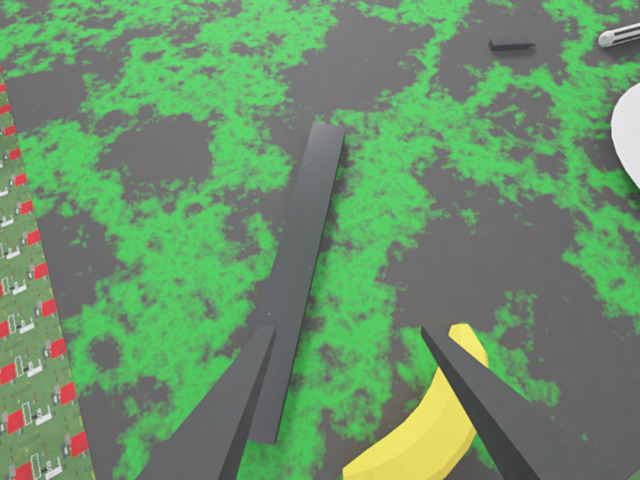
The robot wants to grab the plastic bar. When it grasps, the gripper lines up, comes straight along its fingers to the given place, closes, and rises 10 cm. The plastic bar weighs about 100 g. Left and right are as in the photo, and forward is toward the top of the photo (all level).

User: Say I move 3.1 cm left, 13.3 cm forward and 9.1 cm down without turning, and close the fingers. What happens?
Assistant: It's held firmly, and lifts cleanly.
